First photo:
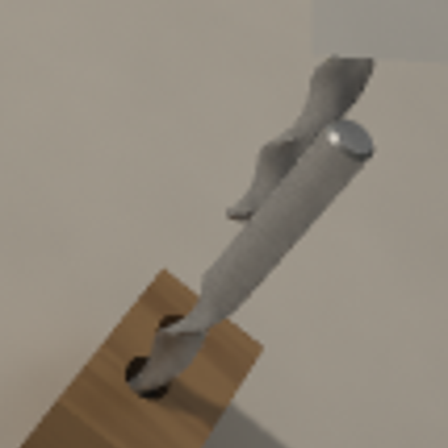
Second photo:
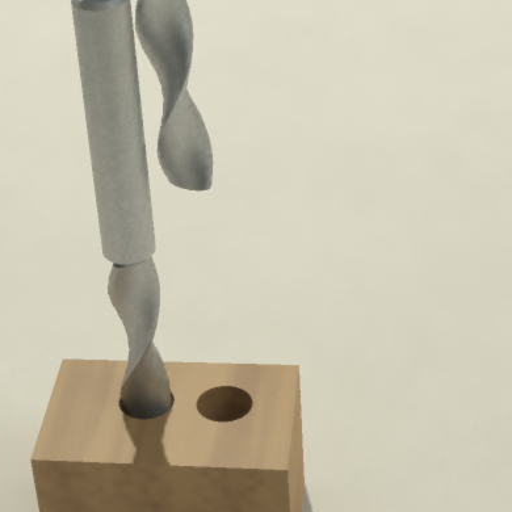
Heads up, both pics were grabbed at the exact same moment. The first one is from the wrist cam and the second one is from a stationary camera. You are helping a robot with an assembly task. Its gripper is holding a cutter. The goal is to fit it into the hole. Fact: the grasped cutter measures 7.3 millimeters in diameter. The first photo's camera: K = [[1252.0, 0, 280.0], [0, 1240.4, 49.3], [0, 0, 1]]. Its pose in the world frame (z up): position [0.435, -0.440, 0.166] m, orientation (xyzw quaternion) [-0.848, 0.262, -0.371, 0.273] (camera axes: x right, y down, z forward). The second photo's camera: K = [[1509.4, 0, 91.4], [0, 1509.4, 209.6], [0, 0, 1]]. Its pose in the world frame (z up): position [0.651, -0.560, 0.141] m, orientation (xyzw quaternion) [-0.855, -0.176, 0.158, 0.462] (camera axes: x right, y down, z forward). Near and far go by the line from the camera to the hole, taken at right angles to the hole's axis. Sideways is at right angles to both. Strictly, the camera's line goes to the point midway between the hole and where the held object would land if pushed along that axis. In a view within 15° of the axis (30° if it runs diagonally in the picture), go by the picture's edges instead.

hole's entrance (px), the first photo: x=179, y=335
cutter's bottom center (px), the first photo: x=245, y=211
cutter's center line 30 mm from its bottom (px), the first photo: x=332, y=89
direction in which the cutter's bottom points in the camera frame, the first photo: [-0.42, 0.65, 0.63]
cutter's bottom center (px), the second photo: x=189, y=183
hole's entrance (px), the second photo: x=224, y=403
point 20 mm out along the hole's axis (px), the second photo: x=215, y=290
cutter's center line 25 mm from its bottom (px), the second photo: x=161, y=11
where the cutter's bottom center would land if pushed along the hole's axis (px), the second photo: x=206, y=382
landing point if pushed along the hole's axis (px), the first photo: x=149, y=329

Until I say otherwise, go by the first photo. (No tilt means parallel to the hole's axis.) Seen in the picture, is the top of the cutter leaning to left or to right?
left

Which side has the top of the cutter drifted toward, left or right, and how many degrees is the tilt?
Left, 3°

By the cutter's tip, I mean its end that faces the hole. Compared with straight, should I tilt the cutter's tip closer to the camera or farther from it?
Closer to the camera.

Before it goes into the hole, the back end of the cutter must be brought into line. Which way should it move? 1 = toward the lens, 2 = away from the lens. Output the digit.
2

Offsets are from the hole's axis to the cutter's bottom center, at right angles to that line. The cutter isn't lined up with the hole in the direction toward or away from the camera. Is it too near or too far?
Too near

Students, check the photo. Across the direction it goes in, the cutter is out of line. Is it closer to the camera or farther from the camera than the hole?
Closer

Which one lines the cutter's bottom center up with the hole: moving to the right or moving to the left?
right

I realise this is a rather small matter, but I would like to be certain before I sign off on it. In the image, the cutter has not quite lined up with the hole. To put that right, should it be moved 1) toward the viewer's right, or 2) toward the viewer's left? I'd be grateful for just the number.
1

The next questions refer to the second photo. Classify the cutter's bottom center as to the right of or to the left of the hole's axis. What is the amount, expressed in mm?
left, 2 mm

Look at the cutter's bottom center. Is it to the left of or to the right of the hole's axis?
left

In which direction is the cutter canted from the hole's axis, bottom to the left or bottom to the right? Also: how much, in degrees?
right, 4 degrees

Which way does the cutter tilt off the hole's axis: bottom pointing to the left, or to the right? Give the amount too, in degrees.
right, 4 degrees
